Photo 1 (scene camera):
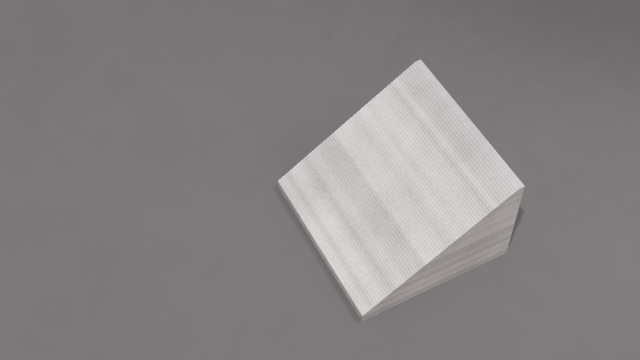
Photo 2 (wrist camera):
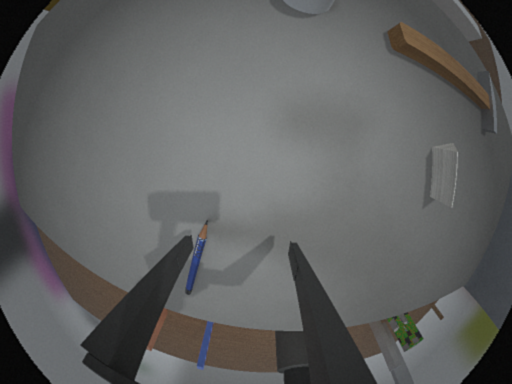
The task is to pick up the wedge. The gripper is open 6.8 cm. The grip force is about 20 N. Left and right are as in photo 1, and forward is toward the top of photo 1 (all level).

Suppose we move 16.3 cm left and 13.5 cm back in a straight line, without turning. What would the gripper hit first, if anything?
The wedge
